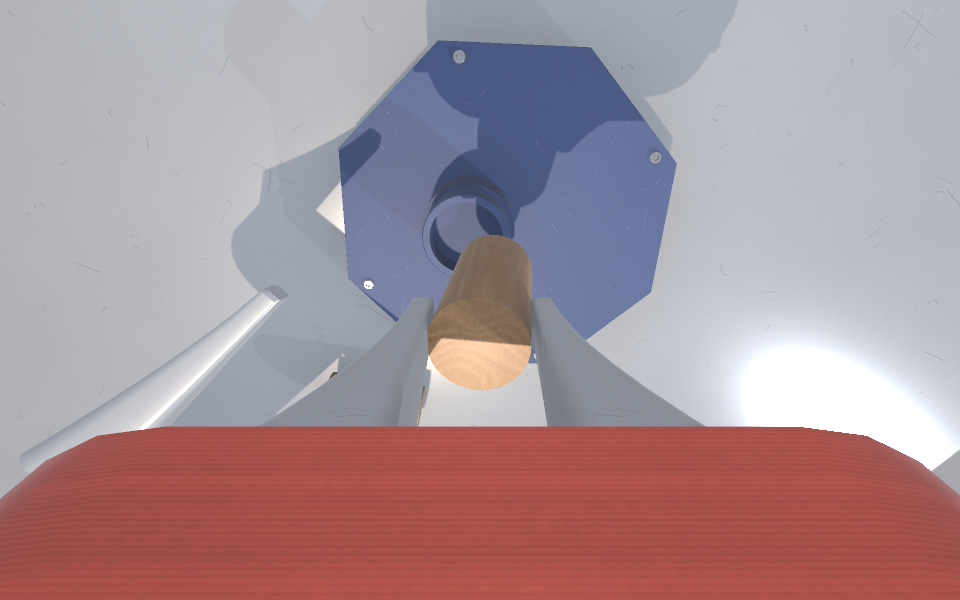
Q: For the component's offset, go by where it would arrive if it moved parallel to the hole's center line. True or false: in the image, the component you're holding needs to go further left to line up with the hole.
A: True

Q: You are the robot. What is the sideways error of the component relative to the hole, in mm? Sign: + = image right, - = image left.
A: +10.6 mm

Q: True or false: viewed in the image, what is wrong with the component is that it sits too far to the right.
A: True

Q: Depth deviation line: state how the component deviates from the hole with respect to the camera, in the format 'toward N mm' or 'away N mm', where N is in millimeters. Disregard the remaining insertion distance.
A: away 3.5 mm

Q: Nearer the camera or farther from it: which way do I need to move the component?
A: Nearer the camera.

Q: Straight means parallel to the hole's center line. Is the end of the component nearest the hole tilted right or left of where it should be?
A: right
